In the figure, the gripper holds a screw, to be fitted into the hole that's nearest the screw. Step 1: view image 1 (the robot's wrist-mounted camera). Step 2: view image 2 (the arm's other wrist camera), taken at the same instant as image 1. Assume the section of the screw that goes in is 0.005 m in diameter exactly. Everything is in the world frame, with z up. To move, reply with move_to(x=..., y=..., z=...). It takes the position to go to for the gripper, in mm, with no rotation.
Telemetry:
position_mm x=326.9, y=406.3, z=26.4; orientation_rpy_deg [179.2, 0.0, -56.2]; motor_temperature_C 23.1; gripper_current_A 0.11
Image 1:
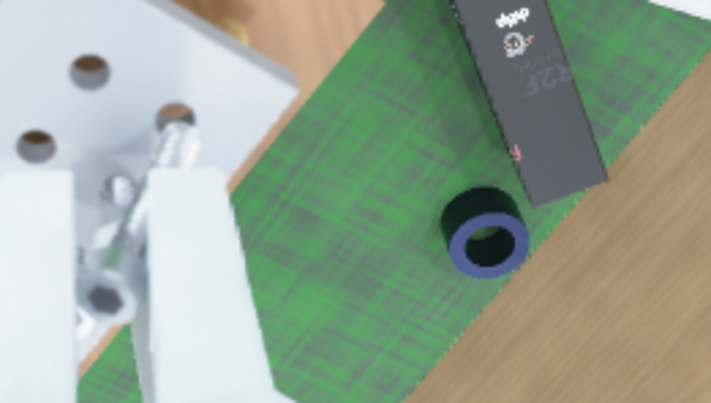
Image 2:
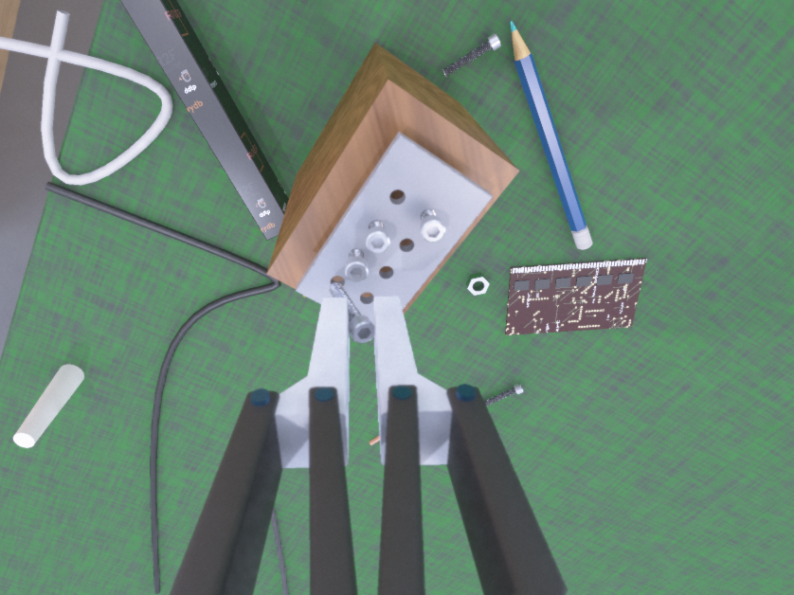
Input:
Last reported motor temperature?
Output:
23.1 C

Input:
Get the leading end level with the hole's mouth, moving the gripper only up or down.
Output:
move_to(x=326.9, y=406.3, z=21.8)
